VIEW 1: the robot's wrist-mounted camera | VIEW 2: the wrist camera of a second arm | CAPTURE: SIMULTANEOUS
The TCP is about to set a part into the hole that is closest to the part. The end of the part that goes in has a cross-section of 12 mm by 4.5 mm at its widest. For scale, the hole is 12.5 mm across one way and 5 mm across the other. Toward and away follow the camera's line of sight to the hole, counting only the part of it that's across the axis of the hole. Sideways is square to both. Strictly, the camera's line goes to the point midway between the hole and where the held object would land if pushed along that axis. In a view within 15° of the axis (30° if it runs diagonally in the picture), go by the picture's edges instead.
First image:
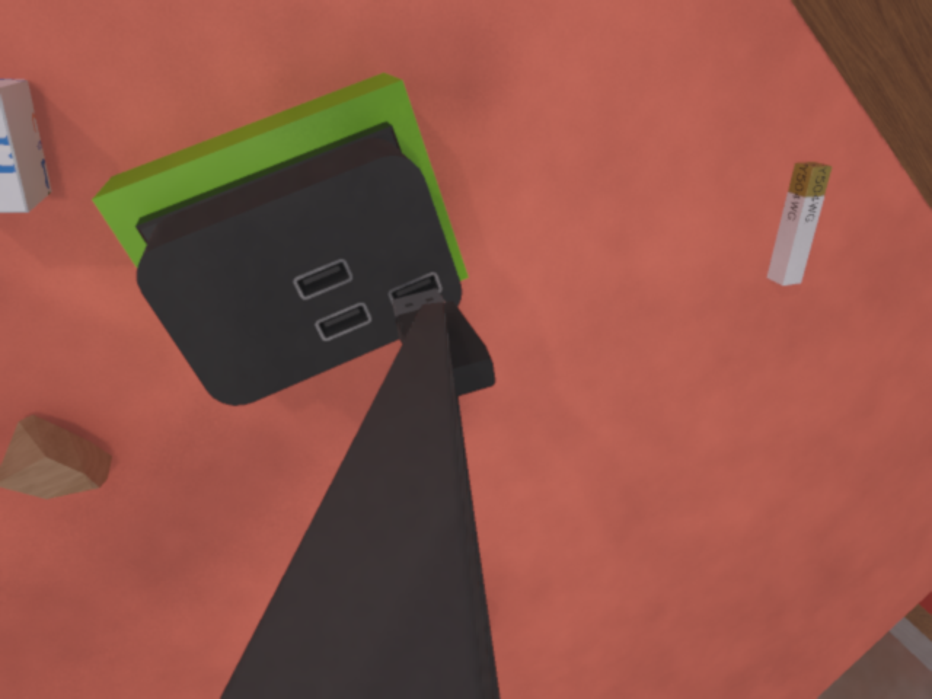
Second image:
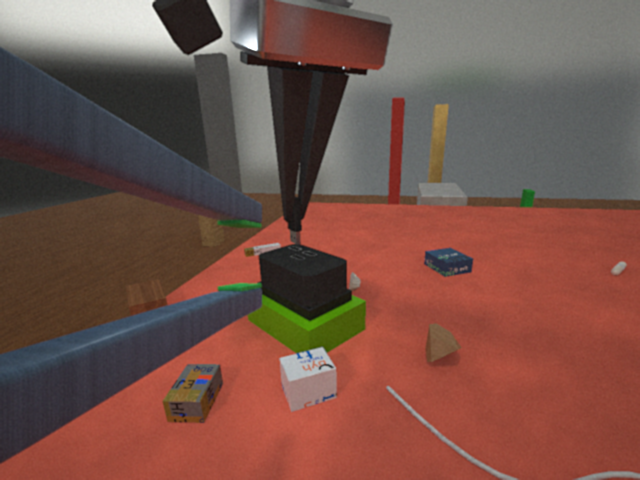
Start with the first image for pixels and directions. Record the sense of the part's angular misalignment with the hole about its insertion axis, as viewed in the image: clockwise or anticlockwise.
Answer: clockwise
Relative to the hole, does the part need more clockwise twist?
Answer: No.
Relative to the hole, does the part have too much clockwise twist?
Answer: Yes.
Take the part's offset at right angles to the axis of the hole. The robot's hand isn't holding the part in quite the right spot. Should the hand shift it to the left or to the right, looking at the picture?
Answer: It should shift it to the right.
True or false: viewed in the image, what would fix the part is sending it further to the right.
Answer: True
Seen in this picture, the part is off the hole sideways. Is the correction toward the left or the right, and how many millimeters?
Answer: Toward the right, 1.3 mm
